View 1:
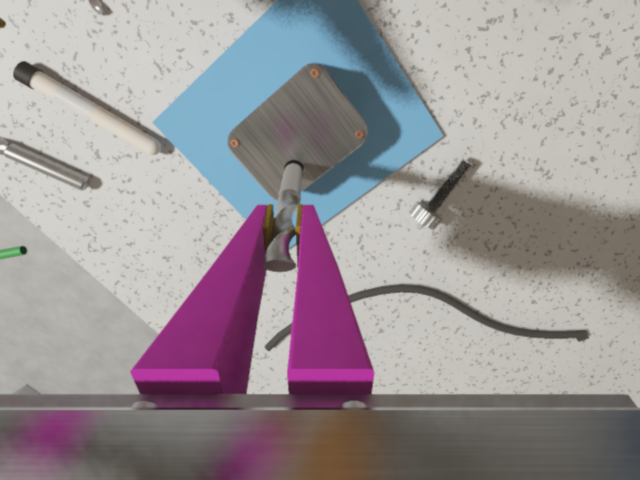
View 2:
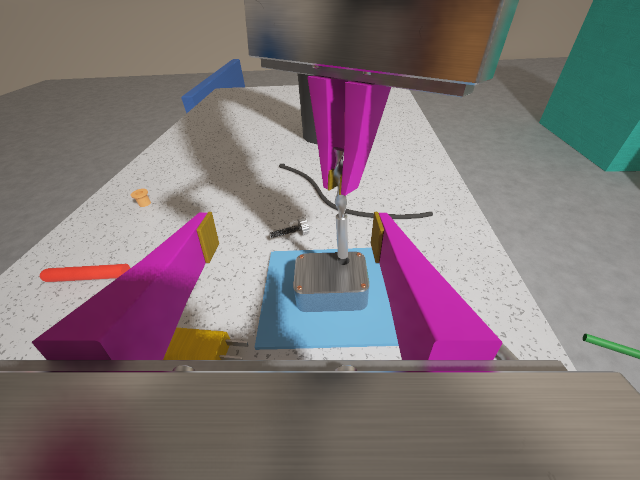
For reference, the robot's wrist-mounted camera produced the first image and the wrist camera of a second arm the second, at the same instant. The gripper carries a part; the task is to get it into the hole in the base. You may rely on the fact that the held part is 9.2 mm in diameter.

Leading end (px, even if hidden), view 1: [293, 172]
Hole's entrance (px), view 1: [294, 170]
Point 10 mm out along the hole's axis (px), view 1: [293, 175]
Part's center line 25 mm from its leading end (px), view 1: [291, 186]
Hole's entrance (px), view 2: [343, 260]
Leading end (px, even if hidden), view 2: [343, 255]
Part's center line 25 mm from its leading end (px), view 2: [342, 234]
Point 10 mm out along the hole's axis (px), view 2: [343, 252]
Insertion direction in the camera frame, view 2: [0.05, 0.75, 0.66]
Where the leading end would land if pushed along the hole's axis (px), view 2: [343, 260]
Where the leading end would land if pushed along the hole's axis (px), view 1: [294, 168]
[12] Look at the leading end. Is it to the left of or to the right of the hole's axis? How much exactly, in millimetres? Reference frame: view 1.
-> Left, 0.2 mm
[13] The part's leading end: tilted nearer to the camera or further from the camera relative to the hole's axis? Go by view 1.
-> Further
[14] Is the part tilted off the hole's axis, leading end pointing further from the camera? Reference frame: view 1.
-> Yes
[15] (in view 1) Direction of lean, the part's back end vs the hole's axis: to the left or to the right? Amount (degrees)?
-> Right, 0.8 degrees
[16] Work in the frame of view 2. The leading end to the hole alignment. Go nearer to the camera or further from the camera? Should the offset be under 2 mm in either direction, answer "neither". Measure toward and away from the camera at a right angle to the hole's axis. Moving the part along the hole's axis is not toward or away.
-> neither
